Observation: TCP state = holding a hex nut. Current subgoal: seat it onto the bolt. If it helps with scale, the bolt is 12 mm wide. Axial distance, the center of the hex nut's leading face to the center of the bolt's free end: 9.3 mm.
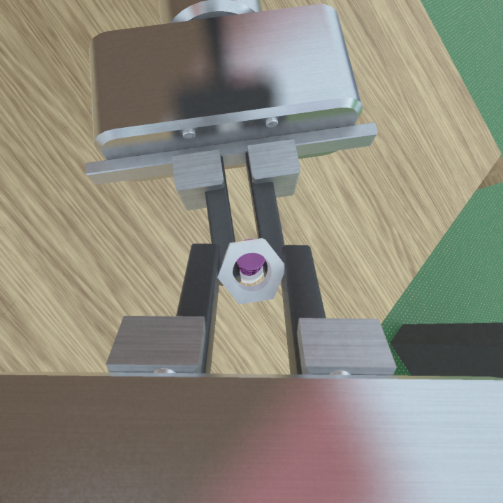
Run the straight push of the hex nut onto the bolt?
No. Tilt the hex nut's tail end 4° left and 11° up in the image, pivoting on its leading end. Shift the hex nut 5.8 mm up in the image. Then push it straight on.
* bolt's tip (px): (250, 254)
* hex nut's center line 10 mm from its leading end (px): (252, 272)
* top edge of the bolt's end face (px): (250, 238)
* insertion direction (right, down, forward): [-0.02, 0.11, 0.99]
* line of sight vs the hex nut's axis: 8°
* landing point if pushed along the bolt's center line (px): (249, 270)
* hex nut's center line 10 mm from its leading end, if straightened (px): (250, 266)
